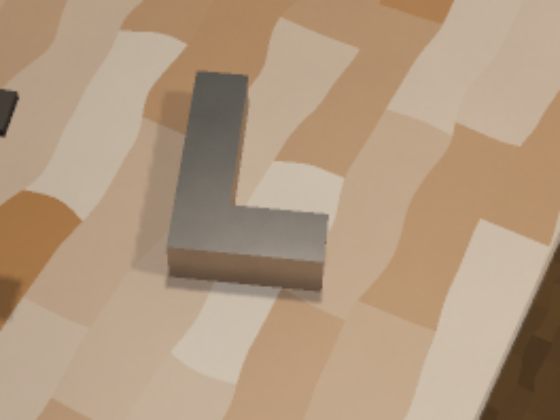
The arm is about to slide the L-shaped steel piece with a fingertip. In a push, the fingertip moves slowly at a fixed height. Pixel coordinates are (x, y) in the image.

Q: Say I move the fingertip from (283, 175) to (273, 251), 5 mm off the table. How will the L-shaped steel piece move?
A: It slides, and turns clockwise by about 10° (seen from above).
